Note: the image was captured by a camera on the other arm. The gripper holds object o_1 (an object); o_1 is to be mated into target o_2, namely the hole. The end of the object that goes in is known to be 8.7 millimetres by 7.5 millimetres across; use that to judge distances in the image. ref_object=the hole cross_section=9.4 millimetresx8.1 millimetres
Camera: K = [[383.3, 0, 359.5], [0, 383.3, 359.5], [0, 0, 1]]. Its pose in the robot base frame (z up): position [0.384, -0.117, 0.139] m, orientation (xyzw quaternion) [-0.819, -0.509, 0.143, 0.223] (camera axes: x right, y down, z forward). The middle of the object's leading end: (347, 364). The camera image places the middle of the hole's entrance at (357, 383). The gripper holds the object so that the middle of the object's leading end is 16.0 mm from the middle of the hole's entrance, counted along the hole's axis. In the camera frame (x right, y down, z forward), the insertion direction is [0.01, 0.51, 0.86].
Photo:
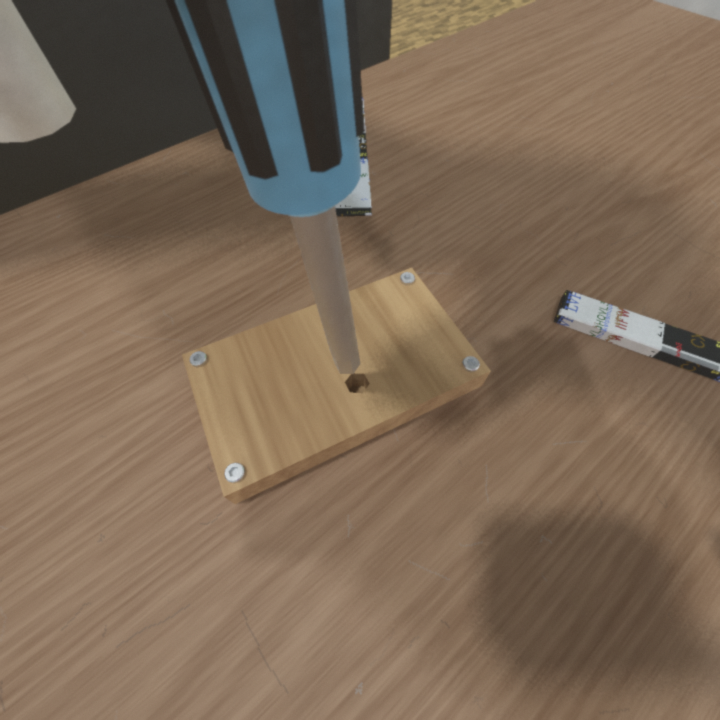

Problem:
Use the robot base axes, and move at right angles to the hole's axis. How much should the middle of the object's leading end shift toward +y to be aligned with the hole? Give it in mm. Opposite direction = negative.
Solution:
3
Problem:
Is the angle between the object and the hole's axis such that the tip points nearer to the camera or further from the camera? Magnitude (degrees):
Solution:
2° further
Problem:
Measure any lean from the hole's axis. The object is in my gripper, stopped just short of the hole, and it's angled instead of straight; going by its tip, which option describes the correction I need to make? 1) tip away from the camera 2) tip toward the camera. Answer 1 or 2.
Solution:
2
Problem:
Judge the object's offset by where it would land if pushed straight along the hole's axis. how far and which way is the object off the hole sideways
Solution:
3 mm left
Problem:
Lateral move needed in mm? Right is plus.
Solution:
3 mm
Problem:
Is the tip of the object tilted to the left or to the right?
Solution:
The tip is tilted to the right.
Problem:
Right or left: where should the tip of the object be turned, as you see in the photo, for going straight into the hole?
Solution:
left
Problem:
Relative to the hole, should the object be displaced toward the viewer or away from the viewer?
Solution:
Away from the viewer
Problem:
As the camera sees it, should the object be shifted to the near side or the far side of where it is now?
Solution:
the far side
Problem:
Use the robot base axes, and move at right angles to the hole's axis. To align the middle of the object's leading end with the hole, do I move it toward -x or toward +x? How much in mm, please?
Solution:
0 mm
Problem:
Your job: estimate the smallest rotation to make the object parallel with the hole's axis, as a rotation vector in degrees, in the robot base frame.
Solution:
[-5, 0, 0]
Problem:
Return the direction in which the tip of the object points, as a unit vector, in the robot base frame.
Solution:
[0.00, 0.08, -1.00]
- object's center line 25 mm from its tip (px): (337, 322)
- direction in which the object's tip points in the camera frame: [0.08, 0.48, 0.88]
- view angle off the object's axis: 29°
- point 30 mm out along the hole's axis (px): (355, 337)
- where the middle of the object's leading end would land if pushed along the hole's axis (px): (349, 386)
